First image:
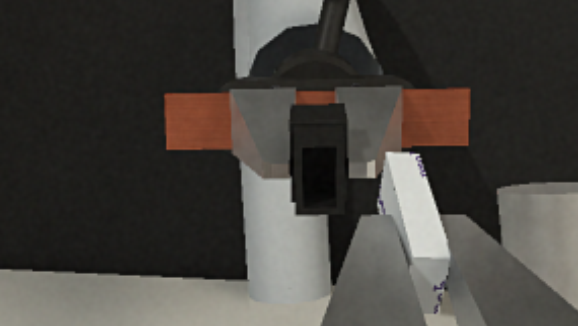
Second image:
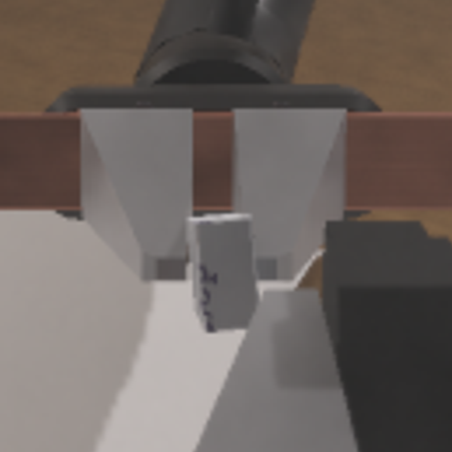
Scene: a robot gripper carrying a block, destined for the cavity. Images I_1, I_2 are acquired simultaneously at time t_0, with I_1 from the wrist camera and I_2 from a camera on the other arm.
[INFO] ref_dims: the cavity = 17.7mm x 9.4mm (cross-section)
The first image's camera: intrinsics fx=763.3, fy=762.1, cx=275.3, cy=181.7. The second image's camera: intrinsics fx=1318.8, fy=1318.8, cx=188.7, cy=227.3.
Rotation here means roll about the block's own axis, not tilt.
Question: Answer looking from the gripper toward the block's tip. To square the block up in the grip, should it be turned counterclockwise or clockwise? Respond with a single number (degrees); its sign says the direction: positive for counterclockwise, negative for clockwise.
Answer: 5.6
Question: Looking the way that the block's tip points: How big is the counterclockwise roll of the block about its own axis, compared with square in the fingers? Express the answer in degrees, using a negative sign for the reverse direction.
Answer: -5.6
